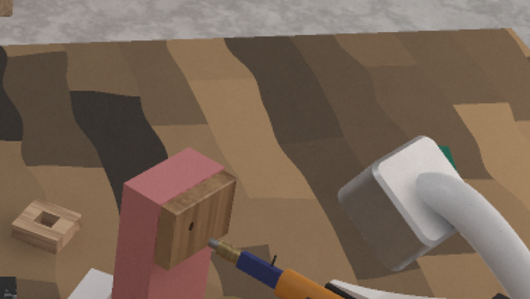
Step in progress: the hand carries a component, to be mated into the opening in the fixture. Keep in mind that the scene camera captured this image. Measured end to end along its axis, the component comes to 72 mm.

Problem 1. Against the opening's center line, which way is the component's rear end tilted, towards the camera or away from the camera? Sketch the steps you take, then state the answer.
Tip at (209, 241)
50 mm back along its center line: (306, 295)
If it were straight, that would be at (303, 298)
The difference has a component of 1.8 px away from the camera
At about 0.96 px/mm, that's 1.8 / 0.96 = 1.9 mm
Its rear end leans asin(1.9 / 50) = 2° that way, so its tip points towards the camera
Final answer: Away

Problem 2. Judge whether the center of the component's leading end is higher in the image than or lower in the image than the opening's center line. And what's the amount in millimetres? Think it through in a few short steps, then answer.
Tip at (209, 241), opening at (191, 226)
Gap along the axis ≈ 11.8 mm
Pushed straight in, it lands at (188, 229)
Its miss has a component of 3.6 px down in the image
Scale that way ≈ 2.31 px/mm
Offset = 3.6 / 2.31 = 1.6 mm
Final answer: 1.6 mm lower

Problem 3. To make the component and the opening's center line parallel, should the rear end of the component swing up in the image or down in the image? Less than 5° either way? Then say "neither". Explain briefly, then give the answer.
Tip at (209, 241)
50 mm back along its center line: (306, 295)
If it were straight, that would be at (303, 298)
The difference has a component of 4.0 px up in the image
At about 2.44 px/mm, that's 4.0 / 2.44 = 1.6 mm
Its rear end leans asin(1.6 / 50) = 2° that way, so its tip points down in the image
Final answer: neither

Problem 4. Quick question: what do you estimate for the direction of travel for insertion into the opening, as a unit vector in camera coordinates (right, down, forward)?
[-0.71, -0.46, 0.53]

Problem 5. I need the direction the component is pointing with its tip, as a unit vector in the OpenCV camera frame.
[-0.74, -0.44, 0.50]
